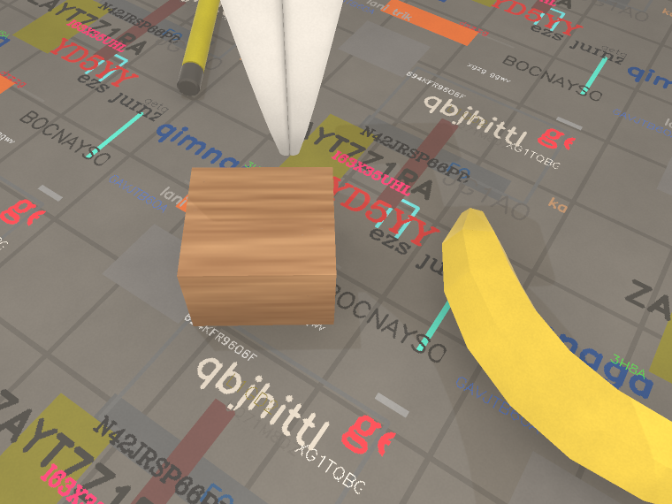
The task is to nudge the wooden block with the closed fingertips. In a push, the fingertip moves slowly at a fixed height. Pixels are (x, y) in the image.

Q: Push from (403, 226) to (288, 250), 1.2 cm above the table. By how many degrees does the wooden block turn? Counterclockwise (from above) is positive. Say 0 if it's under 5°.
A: 0
